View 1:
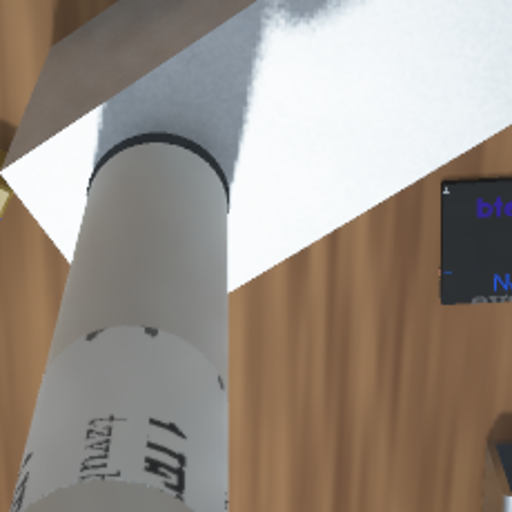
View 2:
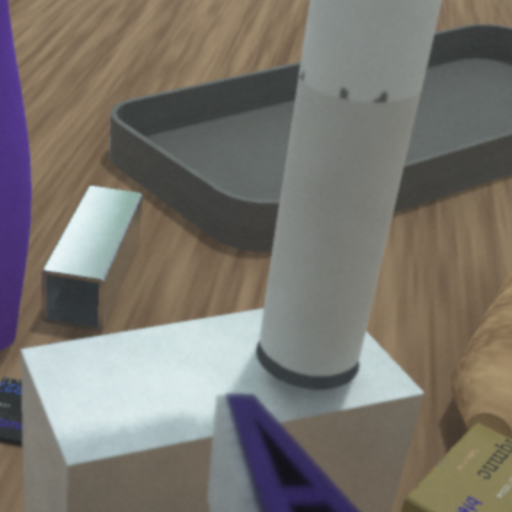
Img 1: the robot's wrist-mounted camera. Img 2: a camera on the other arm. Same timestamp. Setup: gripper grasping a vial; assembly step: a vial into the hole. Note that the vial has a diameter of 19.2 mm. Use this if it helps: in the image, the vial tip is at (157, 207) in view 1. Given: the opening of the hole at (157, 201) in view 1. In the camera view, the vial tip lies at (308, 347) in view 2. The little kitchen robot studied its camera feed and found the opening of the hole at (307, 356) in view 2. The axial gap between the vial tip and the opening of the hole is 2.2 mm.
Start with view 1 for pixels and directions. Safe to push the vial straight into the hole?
Yes. It's lined up and straight, so push it straight in.
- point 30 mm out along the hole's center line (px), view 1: (147, 295)
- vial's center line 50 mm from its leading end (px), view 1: (135, 386)
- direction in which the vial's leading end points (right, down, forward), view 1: [0.08, -0.43, 0.90]
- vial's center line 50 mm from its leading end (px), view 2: (354, 108)
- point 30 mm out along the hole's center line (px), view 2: (332, 223)
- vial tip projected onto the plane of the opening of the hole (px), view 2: (307, 356)
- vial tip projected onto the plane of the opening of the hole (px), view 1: (157, 201)
